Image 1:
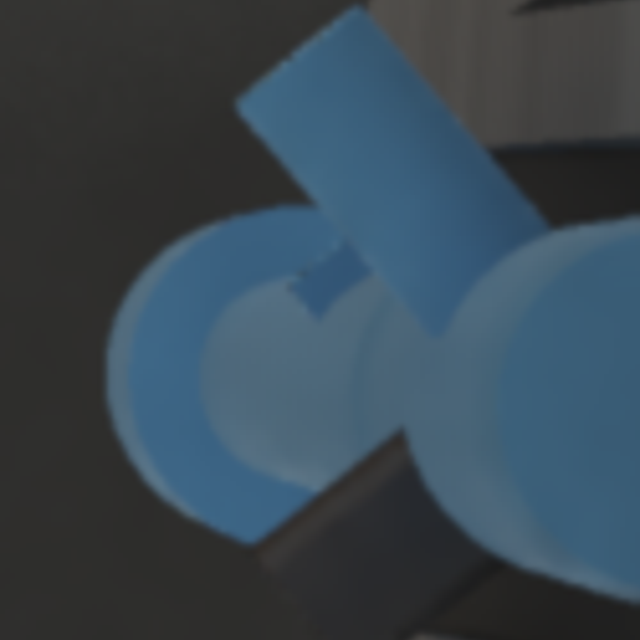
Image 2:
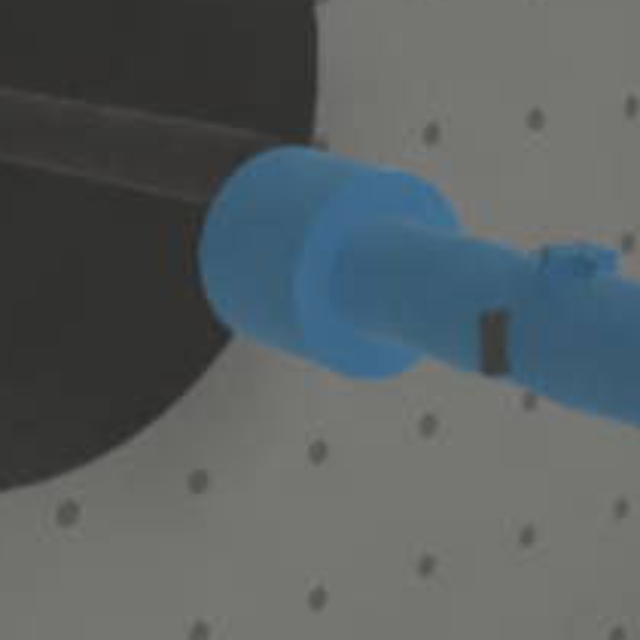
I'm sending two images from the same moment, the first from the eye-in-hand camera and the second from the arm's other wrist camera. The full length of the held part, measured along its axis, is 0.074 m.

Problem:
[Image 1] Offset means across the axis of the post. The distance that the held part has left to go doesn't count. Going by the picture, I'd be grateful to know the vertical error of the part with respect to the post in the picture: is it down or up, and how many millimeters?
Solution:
Up, 4.2 mm

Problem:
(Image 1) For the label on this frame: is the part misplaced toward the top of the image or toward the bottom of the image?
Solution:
Top

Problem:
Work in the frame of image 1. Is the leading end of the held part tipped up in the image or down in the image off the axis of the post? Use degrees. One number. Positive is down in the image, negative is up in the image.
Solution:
+4

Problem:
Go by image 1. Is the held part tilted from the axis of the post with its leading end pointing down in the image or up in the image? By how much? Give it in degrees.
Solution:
down, 4°

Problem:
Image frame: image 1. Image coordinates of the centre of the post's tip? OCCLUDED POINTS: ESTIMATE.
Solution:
(293, 469)

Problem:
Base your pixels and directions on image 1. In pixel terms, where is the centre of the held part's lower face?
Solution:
(269, 376)

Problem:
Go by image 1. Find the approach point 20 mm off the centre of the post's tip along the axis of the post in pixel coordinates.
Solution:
(321, 526)

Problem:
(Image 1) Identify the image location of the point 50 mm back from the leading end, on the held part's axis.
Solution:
(485, 394)

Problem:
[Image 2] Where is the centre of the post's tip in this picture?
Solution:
(261, 174)

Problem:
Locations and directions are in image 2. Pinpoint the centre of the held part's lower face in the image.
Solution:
(281, 244)

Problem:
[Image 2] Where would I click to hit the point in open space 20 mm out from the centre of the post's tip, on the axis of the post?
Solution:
(474, 215)

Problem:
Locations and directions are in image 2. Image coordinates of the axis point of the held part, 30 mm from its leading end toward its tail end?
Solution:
(593, 341)

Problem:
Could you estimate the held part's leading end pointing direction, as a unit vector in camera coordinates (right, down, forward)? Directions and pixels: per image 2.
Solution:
[-0.53, -0.15, 0.84]

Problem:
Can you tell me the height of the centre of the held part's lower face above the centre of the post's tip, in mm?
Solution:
3.8 mm

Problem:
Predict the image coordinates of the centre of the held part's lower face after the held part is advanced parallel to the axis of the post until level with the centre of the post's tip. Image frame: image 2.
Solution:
(244, 236)

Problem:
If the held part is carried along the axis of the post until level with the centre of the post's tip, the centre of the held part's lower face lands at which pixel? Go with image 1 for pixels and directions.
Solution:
(265, 369)

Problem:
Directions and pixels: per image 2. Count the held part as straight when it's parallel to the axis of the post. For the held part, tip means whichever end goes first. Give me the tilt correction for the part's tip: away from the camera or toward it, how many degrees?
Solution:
Toward the camera, 5°

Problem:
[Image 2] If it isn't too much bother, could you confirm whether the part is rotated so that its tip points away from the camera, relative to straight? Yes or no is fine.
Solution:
Yes

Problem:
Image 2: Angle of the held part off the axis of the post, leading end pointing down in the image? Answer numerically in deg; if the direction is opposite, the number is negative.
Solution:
-2
